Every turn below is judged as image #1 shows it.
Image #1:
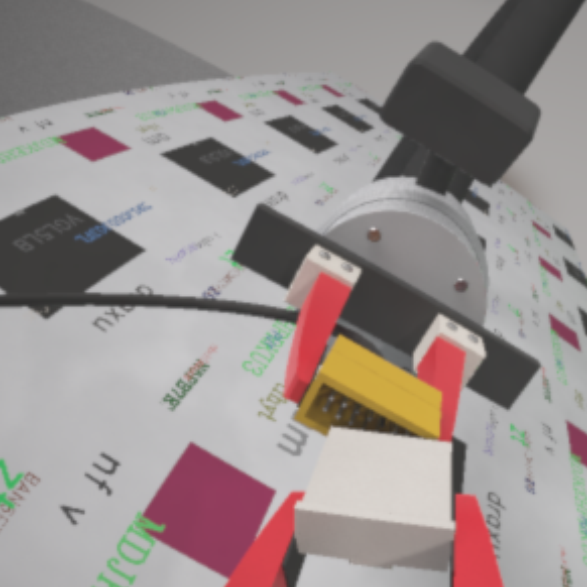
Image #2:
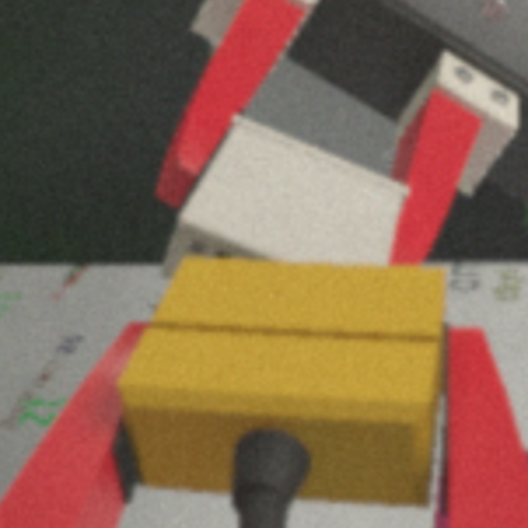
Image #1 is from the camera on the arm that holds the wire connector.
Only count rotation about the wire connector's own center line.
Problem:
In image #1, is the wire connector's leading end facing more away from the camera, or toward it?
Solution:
Away
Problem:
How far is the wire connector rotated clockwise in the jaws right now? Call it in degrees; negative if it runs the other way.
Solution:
8
